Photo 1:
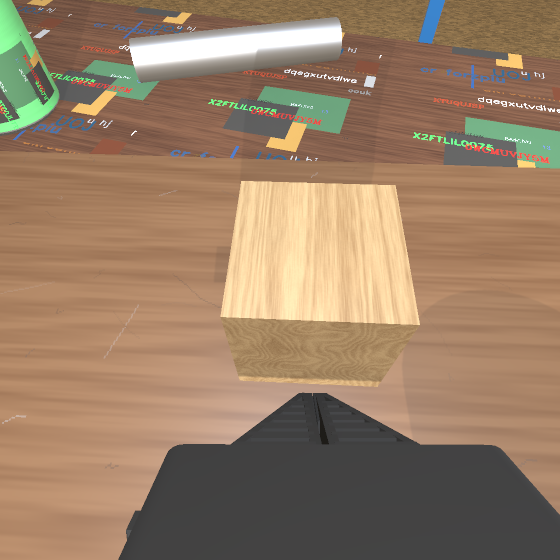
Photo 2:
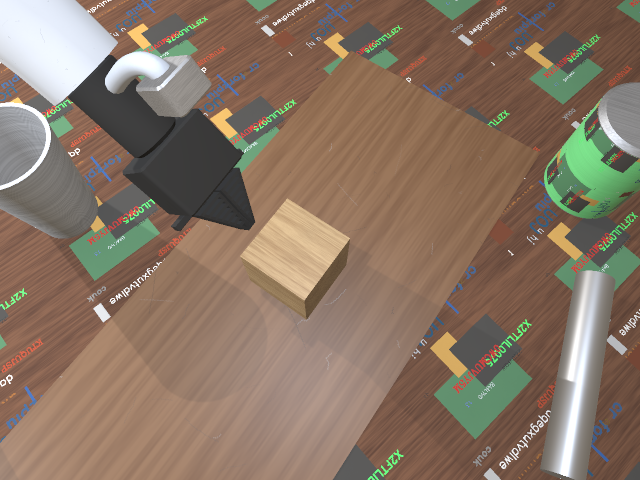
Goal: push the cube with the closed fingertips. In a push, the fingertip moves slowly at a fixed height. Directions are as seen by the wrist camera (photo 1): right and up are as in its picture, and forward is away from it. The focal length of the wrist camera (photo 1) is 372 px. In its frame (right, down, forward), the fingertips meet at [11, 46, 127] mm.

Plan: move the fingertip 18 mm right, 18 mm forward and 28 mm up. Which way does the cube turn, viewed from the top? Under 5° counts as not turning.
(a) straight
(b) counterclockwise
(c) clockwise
b

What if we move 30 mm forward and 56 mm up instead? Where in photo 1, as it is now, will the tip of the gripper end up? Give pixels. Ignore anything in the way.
[306, 258]

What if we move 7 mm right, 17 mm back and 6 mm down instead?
[341, 455]
